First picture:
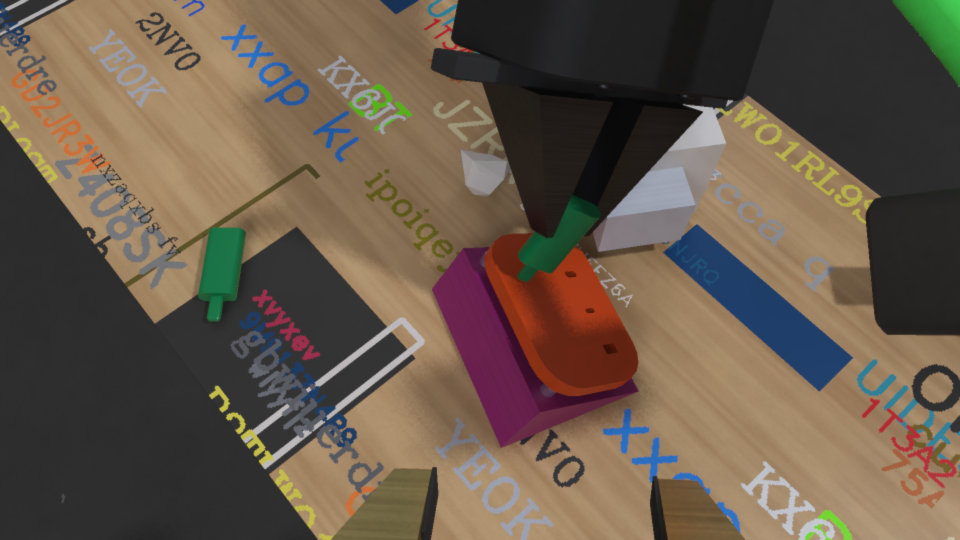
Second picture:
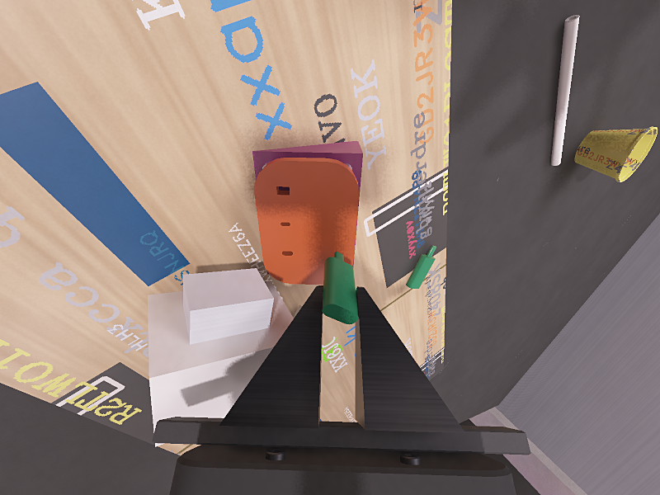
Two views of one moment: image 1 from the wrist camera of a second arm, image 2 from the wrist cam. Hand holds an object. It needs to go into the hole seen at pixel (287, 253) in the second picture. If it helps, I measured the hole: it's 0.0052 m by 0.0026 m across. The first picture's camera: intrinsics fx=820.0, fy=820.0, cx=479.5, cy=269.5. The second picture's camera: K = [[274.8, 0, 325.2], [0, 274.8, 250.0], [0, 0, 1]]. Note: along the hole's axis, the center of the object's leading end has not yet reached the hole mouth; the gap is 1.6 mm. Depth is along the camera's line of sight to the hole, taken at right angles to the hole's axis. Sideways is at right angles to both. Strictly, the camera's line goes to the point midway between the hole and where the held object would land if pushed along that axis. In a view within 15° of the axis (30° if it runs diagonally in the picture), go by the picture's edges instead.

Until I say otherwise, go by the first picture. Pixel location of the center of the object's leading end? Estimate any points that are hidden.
(522, 278)
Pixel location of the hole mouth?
(570, 274)
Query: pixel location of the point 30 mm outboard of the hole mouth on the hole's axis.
(619, 222)
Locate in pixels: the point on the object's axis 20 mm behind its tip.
(552, 241)
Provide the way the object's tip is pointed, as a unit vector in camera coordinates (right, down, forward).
[-0.45, 0.61, 0.65]
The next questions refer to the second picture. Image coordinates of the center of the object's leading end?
(338, 254)
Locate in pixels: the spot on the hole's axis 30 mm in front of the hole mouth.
(276, 295)
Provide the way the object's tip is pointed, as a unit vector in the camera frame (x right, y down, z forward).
[0.02, -0.57, 0.82]
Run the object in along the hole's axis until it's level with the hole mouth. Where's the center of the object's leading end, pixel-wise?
(338, 252)
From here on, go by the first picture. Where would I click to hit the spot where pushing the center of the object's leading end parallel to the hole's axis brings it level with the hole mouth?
(520, 281)
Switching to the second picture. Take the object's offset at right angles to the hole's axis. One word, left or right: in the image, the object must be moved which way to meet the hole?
left
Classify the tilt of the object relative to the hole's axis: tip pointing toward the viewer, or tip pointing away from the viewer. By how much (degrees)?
toward, 2°
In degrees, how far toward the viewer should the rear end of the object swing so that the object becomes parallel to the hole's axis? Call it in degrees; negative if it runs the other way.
2
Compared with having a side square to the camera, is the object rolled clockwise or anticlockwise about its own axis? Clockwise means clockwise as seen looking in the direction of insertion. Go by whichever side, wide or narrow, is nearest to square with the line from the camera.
clockwise
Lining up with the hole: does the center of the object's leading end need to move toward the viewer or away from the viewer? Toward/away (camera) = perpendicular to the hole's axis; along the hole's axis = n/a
away
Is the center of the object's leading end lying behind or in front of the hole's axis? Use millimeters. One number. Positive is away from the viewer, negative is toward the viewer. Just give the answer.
-3.8
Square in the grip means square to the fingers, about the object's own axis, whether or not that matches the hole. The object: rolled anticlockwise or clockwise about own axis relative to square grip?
clockwise
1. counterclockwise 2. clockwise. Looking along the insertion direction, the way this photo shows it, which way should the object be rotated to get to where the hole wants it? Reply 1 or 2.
1
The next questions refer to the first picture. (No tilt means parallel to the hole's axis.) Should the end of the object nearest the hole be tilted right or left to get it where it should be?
left
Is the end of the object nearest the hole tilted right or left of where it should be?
right
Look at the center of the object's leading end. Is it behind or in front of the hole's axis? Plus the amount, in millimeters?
in front, 21.8 mm
